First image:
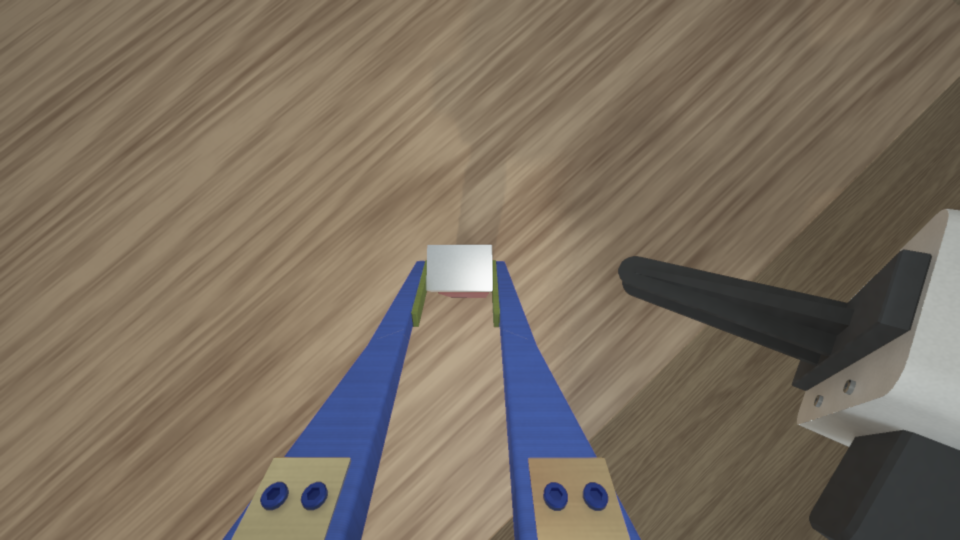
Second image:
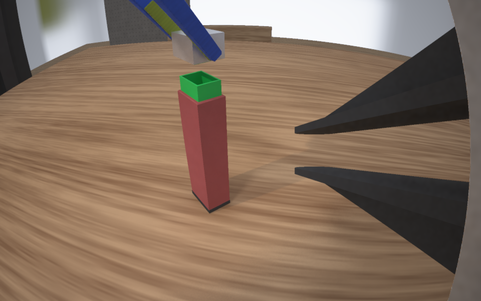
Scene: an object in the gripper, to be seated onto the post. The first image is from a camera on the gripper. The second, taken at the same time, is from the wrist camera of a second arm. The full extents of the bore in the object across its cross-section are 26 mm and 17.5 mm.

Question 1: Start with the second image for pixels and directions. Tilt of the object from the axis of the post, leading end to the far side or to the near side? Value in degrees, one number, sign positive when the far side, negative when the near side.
0
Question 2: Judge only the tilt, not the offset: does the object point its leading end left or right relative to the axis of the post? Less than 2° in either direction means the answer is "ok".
ok
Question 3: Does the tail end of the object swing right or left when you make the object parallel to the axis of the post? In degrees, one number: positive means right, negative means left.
0
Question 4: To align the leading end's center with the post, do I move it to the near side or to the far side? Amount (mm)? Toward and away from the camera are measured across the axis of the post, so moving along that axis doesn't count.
0 mm
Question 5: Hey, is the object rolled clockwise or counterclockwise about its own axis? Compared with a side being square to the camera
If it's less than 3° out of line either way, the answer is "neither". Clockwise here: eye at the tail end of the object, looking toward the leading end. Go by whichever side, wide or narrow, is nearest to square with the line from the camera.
counterclockwise
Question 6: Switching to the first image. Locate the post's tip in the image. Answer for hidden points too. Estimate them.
[462, 273]
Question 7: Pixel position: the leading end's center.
[461, 271]
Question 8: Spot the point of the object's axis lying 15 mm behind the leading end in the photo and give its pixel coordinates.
[459, 267]
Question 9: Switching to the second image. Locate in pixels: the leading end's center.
[197, 57]
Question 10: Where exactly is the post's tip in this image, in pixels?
[199, 77]
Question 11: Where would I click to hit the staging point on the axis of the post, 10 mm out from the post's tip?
[198, 62]
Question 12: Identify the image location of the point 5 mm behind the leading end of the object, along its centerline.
[197, 48]
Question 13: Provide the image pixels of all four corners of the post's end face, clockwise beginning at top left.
[179, 75], [201, 70], [221, 79], [197, 86]
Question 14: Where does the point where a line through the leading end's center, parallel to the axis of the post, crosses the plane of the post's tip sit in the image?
[199, 77]
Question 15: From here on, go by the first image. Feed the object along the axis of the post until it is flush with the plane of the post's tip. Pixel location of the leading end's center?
[462, 273]
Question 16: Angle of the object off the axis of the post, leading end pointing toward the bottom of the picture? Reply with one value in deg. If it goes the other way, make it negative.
0
